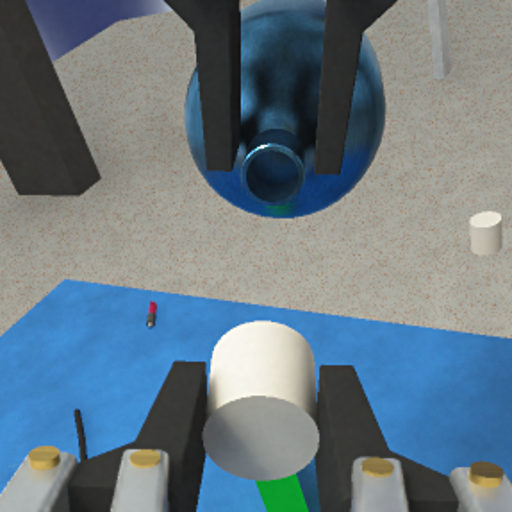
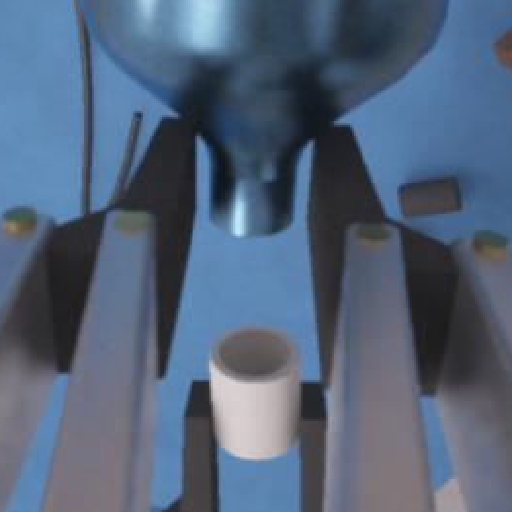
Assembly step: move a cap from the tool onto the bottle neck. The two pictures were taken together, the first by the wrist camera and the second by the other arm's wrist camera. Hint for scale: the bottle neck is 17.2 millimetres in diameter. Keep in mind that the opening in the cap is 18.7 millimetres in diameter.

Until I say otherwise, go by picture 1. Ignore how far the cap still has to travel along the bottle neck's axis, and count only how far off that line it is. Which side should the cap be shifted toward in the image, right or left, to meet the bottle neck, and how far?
Left, 5 mm

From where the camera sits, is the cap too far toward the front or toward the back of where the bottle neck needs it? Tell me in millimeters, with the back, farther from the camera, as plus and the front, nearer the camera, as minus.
+22 mm

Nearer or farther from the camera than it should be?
farther

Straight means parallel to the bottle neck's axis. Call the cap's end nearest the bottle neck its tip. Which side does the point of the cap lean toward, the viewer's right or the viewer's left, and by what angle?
The viewer's left, 3.9°

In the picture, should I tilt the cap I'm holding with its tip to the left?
No
